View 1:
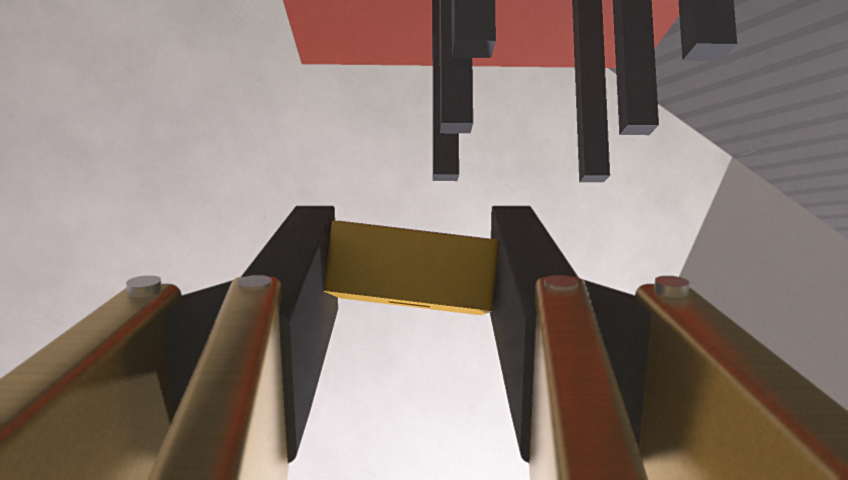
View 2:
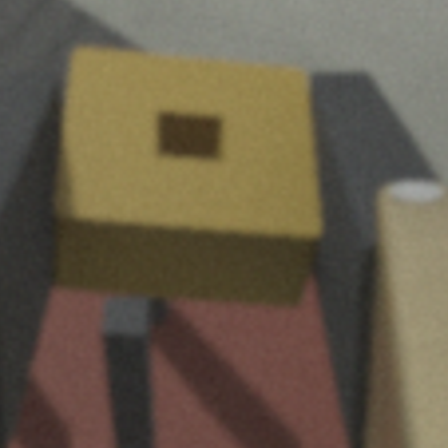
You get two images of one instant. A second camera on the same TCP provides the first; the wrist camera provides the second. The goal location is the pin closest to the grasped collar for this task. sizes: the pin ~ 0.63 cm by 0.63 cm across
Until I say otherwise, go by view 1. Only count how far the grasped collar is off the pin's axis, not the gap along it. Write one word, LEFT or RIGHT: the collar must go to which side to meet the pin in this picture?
RIGHT
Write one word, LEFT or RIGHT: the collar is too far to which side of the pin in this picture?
LEFT
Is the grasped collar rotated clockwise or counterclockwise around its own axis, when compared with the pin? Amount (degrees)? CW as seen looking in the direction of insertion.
counterclockwise, 1.8°
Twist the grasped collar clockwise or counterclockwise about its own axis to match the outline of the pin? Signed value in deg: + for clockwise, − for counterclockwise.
1.8
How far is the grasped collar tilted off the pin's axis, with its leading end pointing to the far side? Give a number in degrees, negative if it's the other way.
-4.1
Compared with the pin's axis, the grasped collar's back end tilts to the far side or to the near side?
far side
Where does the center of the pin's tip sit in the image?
[456, 128]
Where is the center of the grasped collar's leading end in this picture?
[416, 239]
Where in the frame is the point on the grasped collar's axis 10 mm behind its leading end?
[410, 289]
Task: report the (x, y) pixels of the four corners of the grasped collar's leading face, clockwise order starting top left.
[331, 219], [500, 239], [487, 256], [348, 239]
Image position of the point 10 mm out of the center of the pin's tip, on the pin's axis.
[456, 175]
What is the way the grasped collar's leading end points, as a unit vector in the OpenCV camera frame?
[0.12, -0.99, 0.12]
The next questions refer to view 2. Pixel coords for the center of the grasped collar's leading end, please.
[178, 210]
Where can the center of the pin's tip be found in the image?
[124, 315]
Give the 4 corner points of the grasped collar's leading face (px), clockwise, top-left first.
[68, 120], [289, 140], [303, 310], [50, 290]
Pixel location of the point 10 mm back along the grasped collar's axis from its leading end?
[187, 153]
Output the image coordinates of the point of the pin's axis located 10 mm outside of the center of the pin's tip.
[121, 272]
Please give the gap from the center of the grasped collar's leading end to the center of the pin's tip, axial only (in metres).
0.023 m
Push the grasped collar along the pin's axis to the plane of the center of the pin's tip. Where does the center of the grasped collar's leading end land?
[181, 315]
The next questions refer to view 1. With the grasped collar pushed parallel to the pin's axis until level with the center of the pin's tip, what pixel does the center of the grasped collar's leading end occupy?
[417, 128]
